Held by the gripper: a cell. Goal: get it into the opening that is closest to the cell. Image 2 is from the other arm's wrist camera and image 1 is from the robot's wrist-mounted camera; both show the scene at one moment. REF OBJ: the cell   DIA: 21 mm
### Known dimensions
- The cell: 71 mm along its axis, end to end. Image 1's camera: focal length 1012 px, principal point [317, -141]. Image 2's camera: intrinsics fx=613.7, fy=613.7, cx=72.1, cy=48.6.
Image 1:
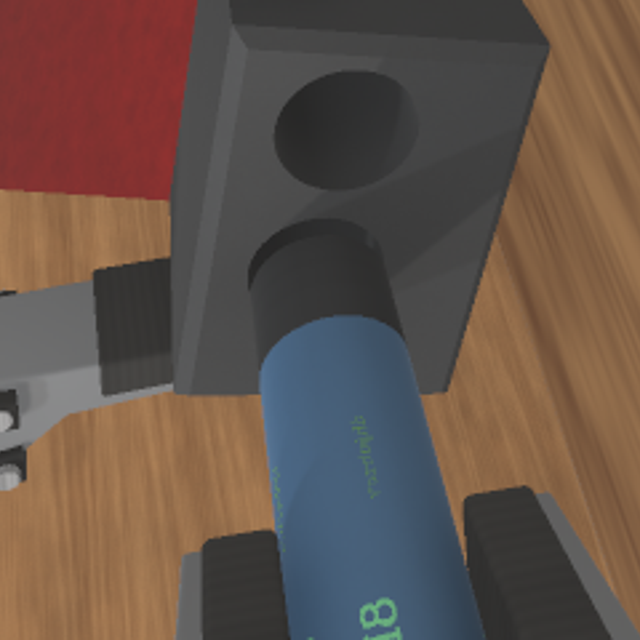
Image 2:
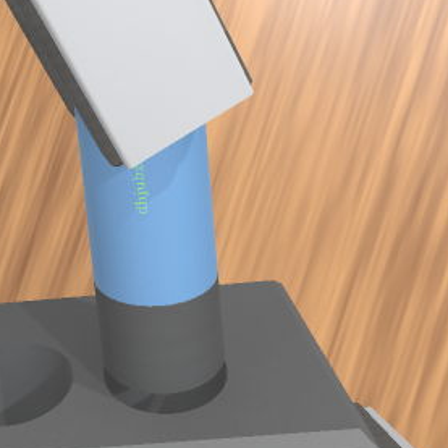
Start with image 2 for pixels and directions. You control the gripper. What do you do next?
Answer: It's lined up and straight, so guide it straight in.
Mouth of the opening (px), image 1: [316, 272]
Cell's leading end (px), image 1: [319, 286]
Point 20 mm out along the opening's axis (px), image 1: [337, 384]
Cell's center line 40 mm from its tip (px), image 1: [369, 555]
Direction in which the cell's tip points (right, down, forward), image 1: [-0.14, -0.39, 0.91]
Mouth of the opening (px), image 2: [164, 369]
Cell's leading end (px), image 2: [162, 353]
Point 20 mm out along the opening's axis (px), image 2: [154, 261]
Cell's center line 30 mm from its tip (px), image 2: [146, 188]
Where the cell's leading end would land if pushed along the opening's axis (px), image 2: [164, 369]
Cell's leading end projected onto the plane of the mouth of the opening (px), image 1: [316, 271]
